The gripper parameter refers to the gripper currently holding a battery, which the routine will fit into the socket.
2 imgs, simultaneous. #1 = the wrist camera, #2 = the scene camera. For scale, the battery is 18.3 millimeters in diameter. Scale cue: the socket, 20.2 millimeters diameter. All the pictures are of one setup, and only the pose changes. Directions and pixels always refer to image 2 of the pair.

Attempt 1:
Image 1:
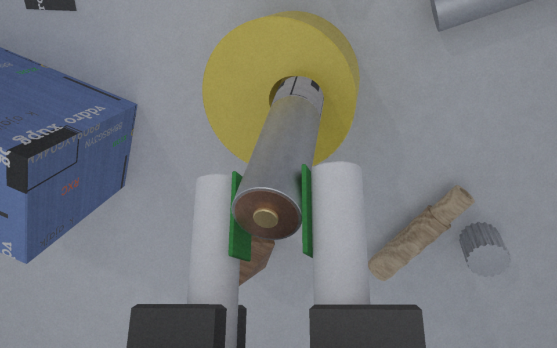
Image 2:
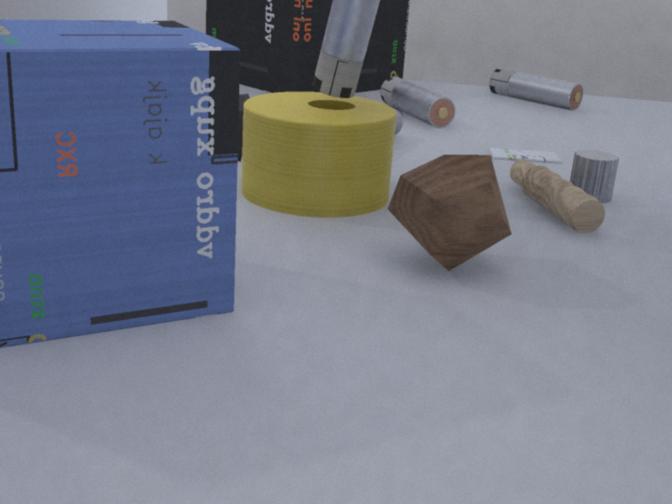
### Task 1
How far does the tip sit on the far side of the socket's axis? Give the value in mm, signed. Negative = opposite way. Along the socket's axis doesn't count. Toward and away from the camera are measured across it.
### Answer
4.5

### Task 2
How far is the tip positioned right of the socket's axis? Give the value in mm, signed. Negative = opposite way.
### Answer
0.3

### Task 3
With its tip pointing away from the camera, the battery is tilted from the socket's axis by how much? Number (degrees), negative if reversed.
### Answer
6

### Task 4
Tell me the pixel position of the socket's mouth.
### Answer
(331, 104)

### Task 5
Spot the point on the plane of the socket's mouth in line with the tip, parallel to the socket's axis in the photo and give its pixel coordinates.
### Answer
(332, 102)

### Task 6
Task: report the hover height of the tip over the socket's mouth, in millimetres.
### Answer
5.2 mm

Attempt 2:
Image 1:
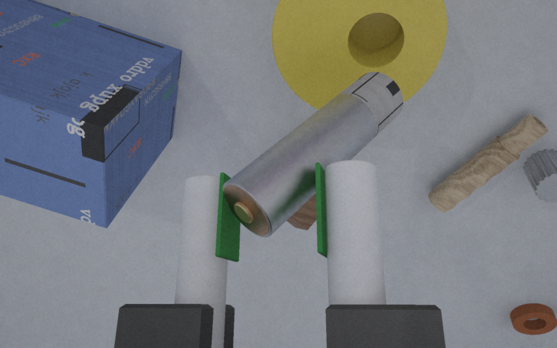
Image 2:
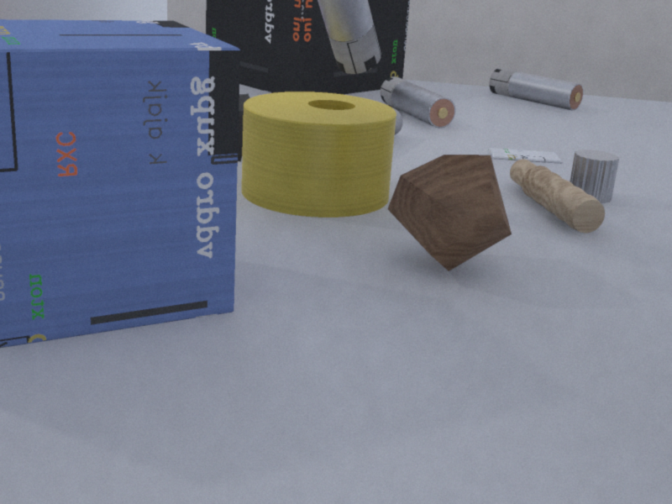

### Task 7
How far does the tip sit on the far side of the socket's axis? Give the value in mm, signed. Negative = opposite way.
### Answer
-6.5

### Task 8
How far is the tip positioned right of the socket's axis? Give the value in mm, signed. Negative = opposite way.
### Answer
10.1

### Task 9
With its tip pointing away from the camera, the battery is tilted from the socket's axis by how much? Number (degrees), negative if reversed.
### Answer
29

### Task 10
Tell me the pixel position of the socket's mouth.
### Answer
(331, 104)

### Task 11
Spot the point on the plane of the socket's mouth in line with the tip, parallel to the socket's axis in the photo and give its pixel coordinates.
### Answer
(355, 109)

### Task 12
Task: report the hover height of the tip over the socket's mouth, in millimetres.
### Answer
20.5 mm

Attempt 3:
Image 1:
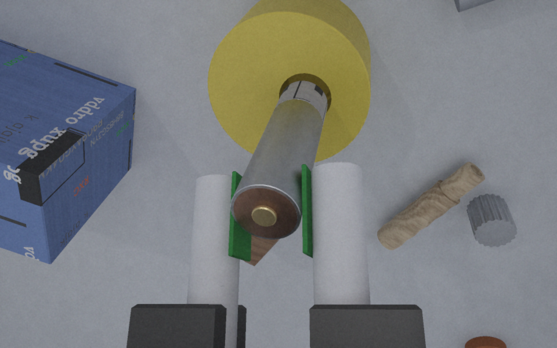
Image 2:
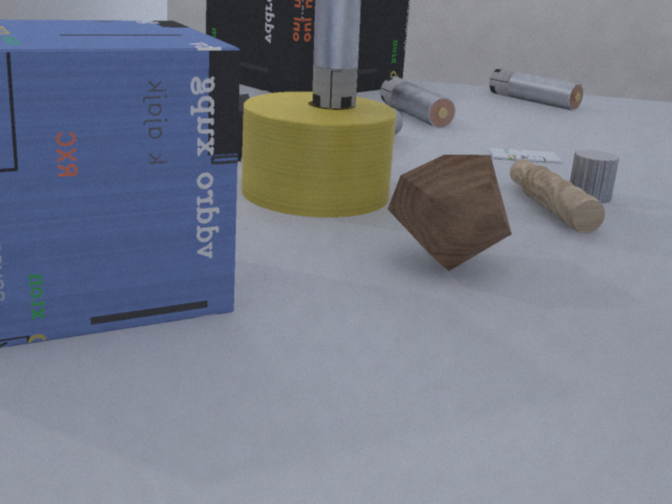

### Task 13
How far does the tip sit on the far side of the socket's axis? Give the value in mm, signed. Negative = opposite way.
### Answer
-1.5

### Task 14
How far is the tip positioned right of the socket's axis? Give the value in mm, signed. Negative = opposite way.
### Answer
1.0

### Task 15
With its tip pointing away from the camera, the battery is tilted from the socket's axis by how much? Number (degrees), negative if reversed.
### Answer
0

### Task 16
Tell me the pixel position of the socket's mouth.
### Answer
(331, 104)

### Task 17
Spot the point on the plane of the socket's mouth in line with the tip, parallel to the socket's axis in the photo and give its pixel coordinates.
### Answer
(334, 105)

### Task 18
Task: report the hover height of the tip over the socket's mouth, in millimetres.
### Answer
0.4 mm

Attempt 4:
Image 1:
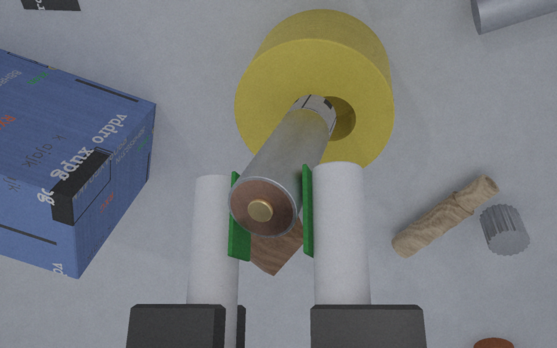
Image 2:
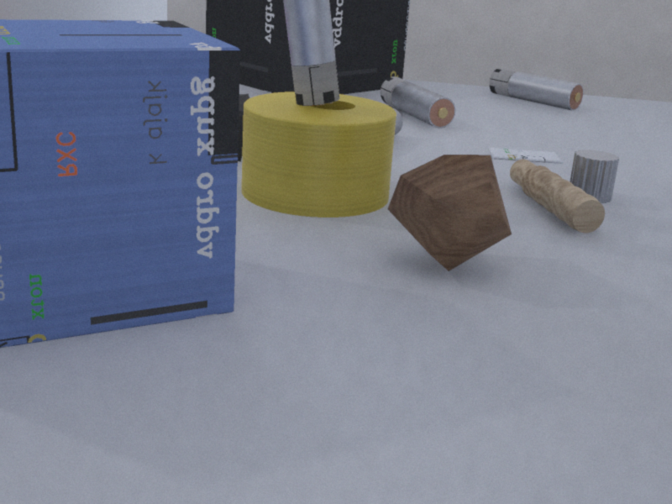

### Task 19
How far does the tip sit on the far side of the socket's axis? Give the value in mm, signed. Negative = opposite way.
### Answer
-3.5

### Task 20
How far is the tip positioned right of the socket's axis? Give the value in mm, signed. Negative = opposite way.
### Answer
-5.7

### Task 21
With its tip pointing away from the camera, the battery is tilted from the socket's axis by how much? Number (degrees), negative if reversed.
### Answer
-2

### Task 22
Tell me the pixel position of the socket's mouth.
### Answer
(331, 104)

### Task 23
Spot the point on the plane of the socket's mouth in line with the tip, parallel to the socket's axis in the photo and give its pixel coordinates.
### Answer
(317, 105)

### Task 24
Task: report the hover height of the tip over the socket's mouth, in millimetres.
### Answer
1.6 mm

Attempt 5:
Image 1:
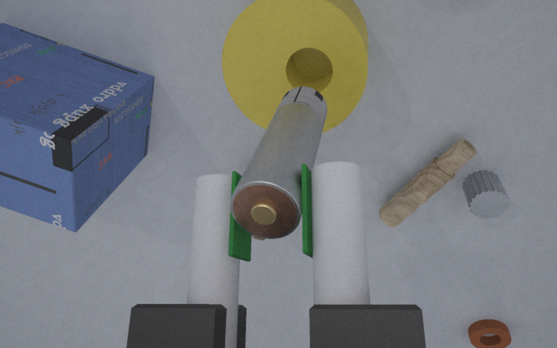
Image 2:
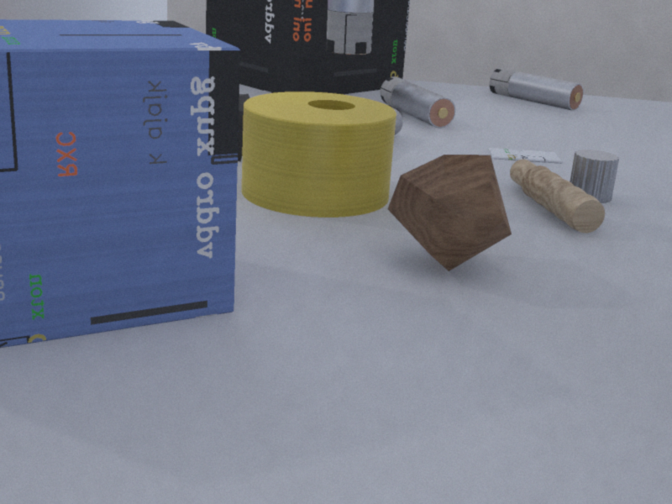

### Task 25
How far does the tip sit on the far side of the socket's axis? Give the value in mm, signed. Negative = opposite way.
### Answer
-3.9

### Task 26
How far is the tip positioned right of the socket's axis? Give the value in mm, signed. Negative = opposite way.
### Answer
5.5

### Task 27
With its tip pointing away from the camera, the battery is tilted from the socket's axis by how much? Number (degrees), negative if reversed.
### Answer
0

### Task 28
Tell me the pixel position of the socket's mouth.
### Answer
(331, 104)

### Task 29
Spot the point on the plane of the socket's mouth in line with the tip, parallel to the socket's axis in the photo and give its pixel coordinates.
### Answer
(344, 107)

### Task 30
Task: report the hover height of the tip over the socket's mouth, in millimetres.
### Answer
23.0 mm

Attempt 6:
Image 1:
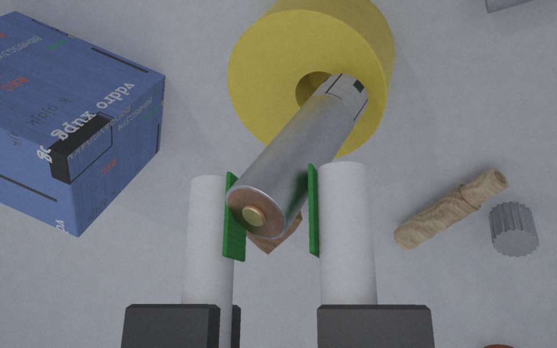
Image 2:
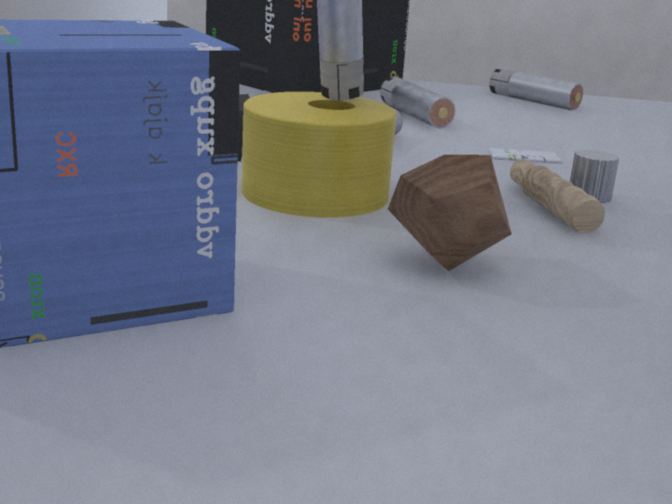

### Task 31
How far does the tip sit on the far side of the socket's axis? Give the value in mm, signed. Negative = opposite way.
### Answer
8.8

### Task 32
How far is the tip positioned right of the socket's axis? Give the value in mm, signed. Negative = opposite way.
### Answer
4.3

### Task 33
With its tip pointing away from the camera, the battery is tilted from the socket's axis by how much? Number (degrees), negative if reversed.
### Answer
9

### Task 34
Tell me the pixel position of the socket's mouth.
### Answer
(331, 104)

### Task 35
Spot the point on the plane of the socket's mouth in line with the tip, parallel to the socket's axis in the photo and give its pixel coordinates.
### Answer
(342, 101)

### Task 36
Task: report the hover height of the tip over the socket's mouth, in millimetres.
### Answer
3.4 mm
